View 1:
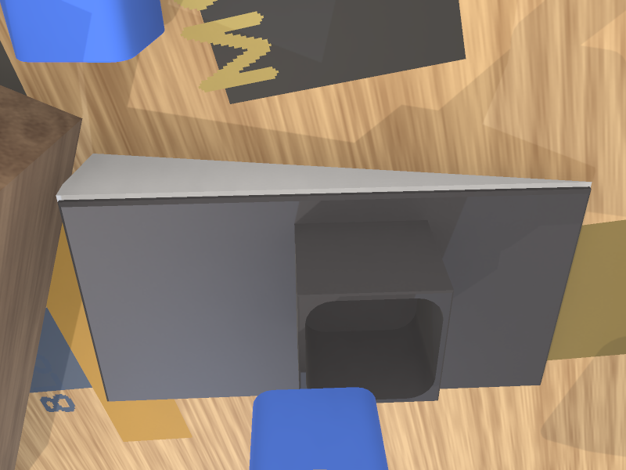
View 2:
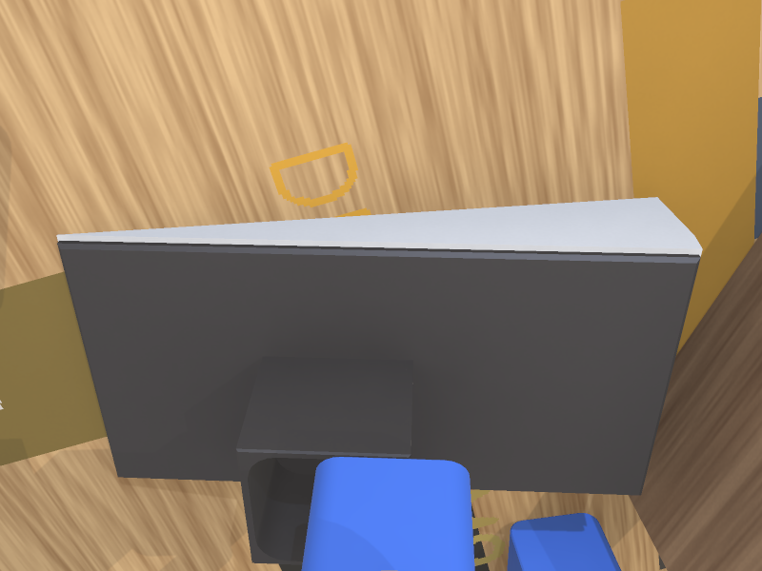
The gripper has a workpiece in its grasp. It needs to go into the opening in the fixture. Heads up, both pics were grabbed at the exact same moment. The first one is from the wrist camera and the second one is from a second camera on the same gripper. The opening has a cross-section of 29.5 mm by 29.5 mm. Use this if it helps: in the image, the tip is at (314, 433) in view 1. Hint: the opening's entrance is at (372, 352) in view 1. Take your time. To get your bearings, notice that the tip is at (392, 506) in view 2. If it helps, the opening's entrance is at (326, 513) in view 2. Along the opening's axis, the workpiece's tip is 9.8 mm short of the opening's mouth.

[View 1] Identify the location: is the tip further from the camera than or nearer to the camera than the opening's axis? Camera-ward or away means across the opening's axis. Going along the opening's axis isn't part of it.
Further

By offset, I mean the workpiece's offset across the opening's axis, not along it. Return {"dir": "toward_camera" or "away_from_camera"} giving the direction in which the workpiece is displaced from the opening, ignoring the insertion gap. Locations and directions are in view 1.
{"dir": "away_from_camera"}
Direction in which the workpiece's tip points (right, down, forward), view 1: [-0.04, -0.47, 0.88]
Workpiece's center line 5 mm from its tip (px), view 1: (315, 450)
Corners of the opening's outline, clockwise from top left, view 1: (304, 301), (446, 297), (432, 397), (306, 402)
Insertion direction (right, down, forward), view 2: [0.05, -0.53, 0.84]

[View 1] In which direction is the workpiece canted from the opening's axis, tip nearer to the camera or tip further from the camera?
Further

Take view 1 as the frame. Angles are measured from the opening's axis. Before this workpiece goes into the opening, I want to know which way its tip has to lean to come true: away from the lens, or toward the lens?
Toward the lens

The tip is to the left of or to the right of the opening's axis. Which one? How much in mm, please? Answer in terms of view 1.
14.6 mm left

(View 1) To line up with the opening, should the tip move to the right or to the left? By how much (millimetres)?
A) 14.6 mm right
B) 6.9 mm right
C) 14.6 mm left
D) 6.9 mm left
A
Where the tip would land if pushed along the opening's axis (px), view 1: (312, 399)
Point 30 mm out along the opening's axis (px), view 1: (393, 467)
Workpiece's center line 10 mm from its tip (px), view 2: (390, 556)
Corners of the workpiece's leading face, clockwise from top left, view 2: (316, 455), (468, 460), (460, 551), (324, 546)
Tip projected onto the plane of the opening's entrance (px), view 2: (394, 465)

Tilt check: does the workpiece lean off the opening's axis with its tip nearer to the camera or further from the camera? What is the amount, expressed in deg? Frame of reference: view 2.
4.4° nearer
